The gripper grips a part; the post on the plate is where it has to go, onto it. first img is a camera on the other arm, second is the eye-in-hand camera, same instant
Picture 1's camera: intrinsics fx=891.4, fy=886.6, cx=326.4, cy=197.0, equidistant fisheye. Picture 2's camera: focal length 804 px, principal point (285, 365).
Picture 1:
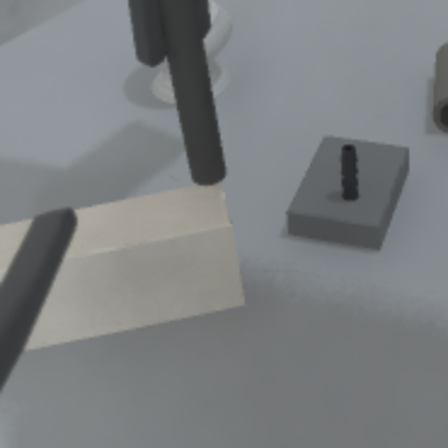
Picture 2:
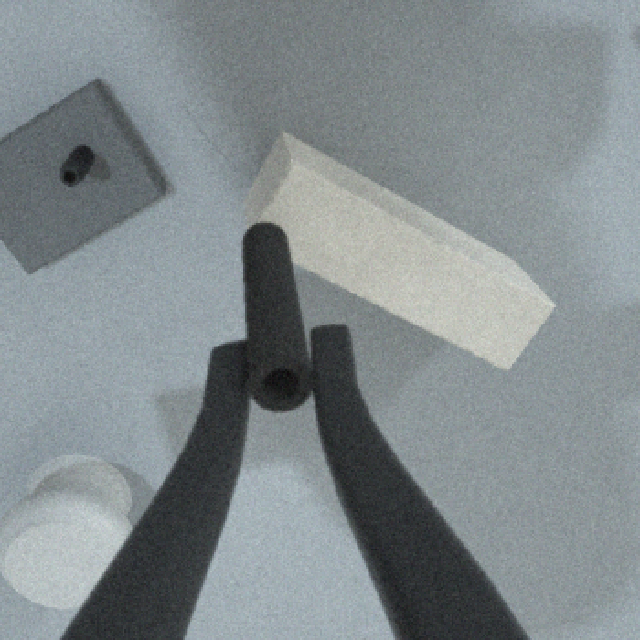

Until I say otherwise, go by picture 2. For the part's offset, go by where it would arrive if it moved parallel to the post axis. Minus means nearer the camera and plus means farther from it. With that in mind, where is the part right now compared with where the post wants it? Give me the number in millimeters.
+2 mm

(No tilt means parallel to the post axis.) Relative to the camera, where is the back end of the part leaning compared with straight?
Away from the camera

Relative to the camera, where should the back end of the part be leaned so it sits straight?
Toward the camera
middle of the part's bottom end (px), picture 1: (209, 175)
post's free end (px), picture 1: (348, 148)
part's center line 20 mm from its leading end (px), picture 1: (196, 109)
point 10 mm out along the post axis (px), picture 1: (347, 118)
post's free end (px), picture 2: (69, 176)
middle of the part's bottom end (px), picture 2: (265, 243)
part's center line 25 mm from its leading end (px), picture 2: (271, 298)
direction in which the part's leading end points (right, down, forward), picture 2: [-0.06, -0.50, 0.86]
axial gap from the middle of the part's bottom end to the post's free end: 6 mm
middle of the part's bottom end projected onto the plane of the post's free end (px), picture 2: (263, 233)
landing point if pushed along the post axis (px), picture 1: (212, 194)
